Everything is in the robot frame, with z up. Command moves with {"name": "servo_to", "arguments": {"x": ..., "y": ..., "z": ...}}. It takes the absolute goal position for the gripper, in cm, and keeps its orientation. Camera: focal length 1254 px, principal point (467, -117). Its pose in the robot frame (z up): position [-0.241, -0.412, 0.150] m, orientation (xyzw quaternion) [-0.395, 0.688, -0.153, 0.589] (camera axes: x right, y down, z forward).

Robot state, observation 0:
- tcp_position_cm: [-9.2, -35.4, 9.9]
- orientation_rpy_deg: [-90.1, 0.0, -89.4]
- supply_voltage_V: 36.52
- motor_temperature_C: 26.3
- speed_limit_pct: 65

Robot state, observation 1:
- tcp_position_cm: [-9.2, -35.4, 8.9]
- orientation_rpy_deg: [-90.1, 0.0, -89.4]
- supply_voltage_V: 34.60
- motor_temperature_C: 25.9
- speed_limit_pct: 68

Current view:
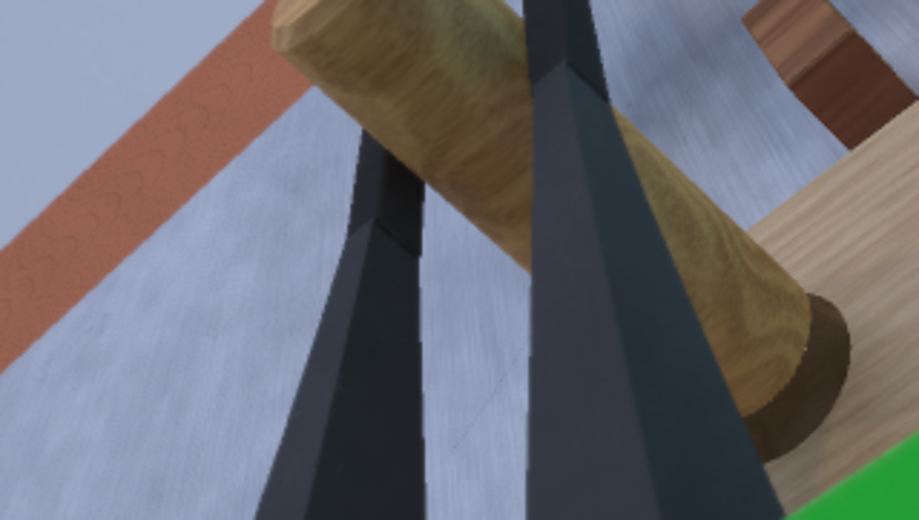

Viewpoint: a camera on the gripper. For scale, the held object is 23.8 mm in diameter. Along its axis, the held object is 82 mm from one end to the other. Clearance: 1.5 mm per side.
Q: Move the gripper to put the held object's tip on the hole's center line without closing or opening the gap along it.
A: {"name": "servo_to", "arguments": {"x": -9.3, "y": -35.4, "z": 8.9}}
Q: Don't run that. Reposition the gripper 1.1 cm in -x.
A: {"name": "servo_to", "arguments": {"x": -10.3, "y": -35.4, "z": 8.9}}
